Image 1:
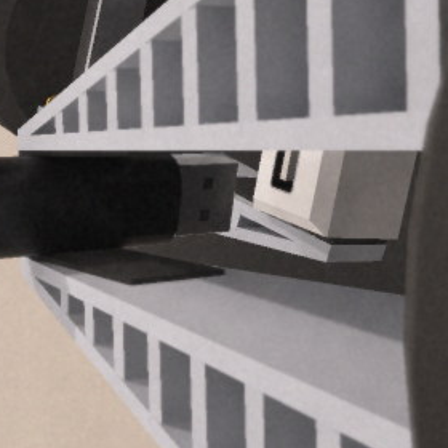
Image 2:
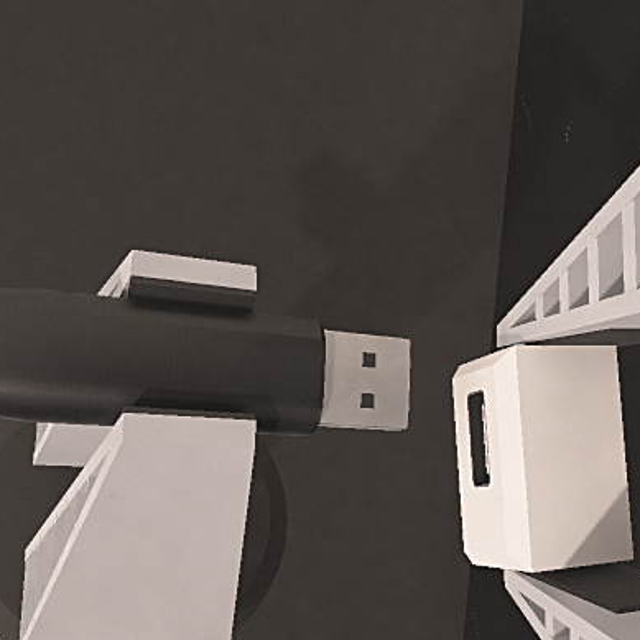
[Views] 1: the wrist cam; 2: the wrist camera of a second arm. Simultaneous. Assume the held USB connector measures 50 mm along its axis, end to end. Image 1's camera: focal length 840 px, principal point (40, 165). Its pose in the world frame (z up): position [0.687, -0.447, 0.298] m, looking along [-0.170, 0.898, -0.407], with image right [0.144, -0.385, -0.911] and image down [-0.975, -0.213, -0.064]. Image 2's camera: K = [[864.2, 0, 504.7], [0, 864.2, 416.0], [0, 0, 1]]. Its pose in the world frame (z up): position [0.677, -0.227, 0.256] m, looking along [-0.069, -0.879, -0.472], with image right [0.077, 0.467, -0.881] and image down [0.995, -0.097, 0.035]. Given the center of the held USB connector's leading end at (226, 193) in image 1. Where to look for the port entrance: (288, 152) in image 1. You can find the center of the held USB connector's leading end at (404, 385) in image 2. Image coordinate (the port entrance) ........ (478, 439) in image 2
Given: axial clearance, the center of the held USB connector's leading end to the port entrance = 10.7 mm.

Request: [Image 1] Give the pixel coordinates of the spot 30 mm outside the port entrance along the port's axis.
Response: (137, 141)
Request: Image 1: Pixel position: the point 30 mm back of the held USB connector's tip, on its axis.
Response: (64, 204)
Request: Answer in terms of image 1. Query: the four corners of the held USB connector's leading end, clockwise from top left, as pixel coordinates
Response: (223, 155), (239, 162), (230, 232), (214, 223)
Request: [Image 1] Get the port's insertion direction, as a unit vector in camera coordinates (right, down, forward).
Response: [0.90, 0.05, 0.43]
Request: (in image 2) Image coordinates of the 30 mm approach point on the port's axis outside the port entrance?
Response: (259, 450)
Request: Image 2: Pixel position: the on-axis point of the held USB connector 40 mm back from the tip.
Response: (71, 358)
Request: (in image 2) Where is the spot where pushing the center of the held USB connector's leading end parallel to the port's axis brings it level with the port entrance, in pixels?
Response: (476, 384)
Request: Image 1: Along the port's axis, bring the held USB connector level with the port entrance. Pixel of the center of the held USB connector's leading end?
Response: (277, 196)
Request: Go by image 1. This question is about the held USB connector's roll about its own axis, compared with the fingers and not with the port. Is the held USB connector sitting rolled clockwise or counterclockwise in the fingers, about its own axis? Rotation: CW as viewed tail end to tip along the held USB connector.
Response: Clockwise
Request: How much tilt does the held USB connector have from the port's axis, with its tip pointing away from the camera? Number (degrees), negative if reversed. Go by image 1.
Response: -1
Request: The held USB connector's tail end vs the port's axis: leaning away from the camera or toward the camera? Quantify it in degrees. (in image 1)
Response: Away, 1°
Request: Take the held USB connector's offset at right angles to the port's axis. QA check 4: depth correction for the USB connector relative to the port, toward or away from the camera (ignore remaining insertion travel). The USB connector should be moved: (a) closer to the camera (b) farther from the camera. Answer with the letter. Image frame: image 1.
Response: a
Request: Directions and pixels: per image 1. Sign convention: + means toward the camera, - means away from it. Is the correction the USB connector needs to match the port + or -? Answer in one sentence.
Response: The correction is +.
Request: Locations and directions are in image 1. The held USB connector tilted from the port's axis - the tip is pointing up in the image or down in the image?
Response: Up
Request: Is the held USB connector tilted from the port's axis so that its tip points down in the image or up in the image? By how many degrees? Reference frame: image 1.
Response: Up, 5°
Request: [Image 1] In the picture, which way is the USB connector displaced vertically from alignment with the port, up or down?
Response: Down
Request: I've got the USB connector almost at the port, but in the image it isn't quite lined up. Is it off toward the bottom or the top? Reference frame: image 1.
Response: bottom
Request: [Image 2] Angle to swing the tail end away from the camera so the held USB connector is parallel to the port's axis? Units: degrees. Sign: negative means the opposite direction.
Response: 0
